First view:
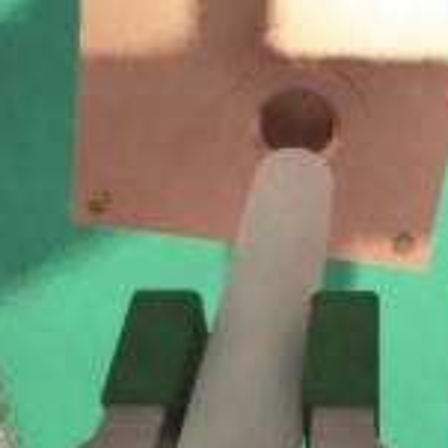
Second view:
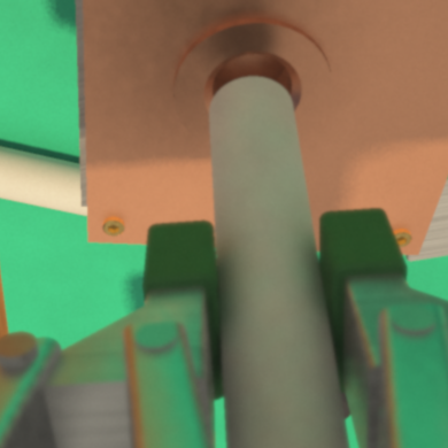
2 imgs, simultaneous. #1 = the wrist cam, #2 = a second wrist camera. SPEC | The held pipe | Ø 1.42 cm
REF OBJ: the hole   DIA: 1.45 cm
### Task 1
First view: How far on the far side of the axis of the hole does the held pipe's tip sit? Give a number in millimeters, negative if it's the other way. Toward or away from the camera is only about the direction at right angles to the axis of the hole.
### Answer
3.8
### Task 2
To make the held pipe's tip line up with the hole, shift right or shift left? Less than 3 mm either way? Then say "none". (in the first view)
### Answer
none
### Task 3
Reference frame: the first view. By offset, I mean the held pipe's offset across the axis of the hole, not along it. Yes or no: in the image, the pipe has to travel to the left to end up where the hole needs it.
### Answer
Yes
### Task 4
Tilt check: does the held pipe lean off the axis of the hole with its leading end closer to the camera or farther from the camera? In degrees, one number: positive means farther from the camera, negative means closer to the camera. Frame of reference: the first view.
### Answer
0
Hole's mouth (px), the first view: (295, 130)
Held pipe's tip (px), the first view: (294, 182)
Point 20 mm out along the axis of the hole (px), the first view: (281, 192)
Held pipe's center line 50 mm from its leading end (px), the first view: (245, 422)
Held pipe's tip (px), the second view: (251, 112)
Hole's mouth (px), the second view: (252, 94)
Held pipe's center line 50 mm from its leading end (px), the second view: (276, 344)
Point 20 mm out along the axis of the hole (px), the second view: (260, 165)
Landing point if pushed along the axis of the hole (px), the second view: (247, 75)
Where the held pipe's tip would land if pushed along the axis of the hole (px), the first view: (300, 149)
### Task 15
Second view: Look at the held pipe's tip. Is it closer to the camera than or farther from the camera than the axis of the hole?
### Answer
Closer
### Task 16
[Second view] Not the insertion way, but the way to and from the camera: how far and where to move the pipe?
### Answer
4.1 mm farther from the camera
